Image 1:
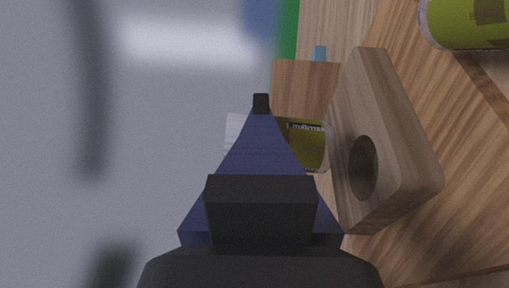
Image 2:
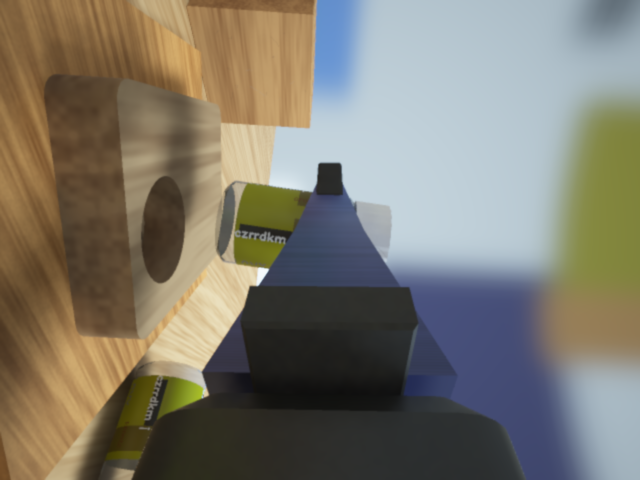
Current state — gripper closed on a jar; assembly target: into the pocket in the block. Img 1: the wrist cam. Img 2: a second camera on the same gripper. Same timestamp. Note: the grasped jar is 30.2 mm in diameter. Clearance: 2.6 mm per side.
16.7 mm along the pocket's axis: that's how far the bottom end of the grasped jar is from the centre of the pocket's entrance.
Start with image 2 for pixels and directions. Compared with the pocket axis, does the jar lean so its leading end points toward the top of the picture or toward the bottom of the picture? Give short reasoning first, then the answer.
Leading end at (225, 220)
50 mm back along its center line: (361, 241)
If it were straight, that would be at (362, 228)
The difference has a component of 12.4 px toward the bottom of the picture
At about 2.72 px/mm, that's 12.4 / 2.72 = 4.6 mm
Its back end leans asin(4.6 / 50) = 5° that way, so its leading end points toward the top of the picture
So: Up
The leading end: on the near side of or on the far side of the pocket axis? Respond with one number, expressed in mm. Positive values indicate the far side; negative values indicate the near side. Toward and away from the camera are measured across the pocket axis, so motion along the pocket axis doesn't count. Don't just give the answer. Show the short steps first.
Image 2: leading end at (225, 220), pocket at (166, 230)
Image 1: leading end at (326, 147), pocket at (361, 167)
Let g be the gap along the axis, d the offset away from image 2's camera, and s the offset downward in image 2
s ≈ -4.4 mm
In image 2 it looks 19.9 mm out along the axis: 0.93 g + 0.37 d + 0.01 s = 19.9
In image 1 it looks -10.0 mm across the axis (down is positive): -0.96 d - 0.29 s = -10.0
Solving: g = 16.8 mm, d = 11.7 mm
So: 11.7
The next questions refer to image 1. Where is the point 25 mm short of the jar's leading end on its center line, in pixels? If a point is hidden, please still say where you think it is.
(283, 143)
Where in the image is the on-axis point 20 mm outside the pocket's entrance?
(324, 165)
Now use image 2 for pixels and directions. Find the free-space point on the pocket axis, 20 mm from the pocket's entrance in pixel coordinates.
(226, 233)
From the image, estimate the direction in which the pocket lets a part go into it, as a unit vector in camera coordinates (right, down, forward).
[-1.00, -0.06, -0.02]
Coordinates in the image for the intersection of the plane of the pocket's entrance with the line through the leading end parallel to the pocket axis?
(179, 218)
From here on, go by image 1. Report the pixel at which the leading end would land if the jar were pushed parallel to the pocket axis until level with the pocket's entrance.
(355, 149)
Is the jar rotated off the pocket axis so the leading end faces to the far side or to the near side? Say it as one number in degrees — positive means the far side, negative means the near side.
5
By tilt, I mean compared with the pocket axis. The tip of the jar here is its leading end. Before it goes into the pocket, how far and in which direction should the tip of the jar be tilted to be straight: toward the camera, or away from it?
5° toward the camera
